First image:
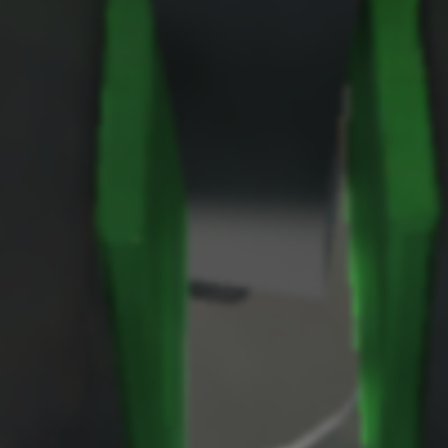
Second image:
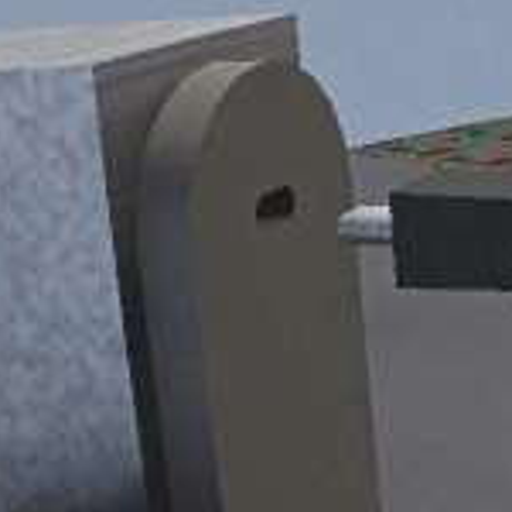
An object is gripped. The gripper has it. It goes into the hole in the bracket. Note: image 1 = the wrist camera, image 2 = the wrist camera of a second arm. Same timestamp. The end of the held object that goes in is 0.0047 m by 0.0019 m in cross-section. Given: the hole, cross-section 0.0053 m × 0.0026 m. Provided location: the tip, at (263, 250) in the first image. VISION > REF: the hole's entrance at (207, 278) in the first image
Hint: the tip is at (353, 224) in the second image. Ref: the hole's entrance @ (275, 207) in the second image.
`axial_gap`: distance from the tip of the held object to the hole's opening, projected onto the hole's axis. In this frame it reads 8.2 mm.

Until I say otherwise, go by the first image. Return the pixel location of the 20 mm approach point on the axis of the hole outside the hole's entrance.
(191, 186)

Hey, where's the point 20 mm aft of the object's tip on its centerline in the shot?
(264, 140)

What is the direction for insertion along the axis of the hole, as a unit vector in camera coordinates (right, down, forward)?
[-0.02, 0.41, 0.91]

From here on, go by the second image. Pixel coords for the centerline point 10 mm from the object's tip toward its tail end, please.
(486, 230)

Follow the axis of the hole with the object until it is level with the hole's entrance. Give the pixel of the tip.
(251, 222)

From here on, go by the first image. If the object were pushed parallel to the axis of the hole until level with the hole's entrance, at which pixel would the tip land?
(264, 283)

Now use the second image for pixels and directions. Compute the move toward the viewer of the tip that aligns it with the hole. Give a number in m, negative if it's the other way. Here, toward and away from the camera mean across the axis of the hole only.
-0.0032

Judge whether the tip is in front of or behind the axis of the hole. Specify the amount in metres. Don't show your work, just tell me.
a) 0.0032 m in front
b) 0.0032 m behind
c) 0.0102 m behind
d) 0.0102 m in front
a

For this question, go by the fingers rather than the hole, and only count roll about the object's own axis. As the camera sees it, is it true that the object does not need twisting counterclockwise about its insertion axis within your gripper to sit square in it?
No

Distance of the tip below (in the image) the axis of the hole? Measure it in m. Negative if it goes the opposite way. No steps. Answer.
0.0011

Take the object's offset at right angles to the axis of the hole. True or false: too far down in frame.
True

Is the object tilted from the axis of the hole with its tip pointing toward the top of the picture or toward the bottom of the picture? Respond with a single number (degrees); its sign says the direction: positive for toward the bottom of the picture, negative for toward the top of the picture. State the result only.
-1

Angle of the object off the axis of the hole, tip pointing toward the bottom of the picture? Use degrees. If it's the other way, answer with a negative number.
-1

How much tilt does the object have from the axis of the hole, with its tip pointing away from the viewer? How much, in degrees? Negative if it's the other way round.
0
